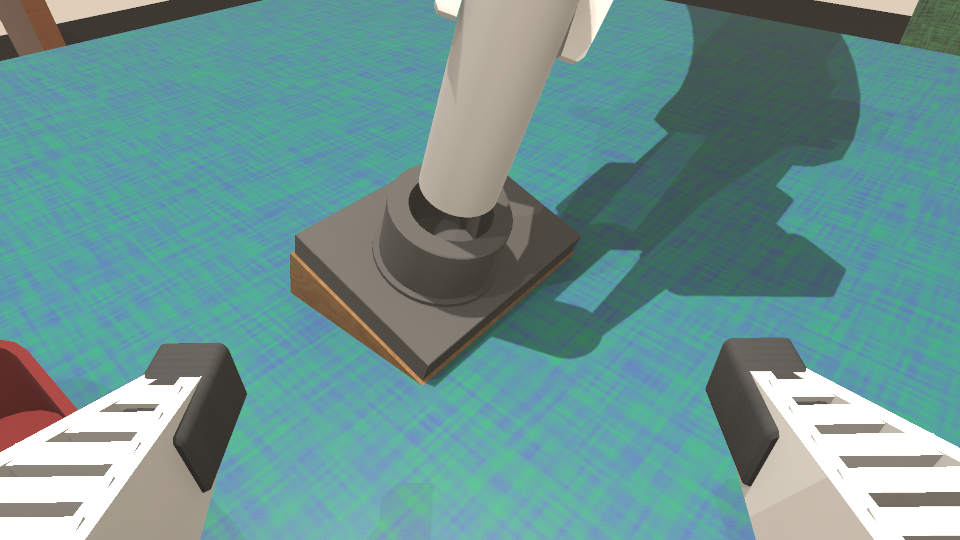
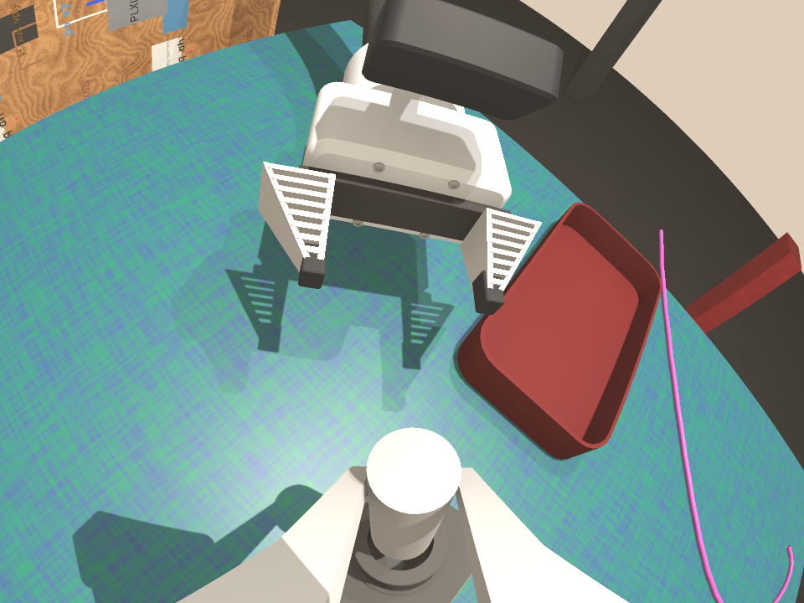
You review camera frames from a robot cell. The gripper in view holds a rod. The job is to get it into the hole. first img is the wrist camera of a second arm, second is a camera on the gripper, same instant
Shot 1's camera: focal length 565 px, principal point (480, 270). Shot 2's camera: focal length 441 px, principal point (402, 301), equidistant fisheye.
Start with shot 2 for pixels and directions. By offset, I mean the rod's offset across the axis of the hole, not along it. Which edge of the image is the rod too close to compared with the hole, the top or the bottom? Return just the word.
top
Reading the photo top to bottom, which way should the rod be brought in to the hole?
Toward the bottom
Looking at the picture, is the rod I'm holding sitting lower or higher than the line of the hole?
higher
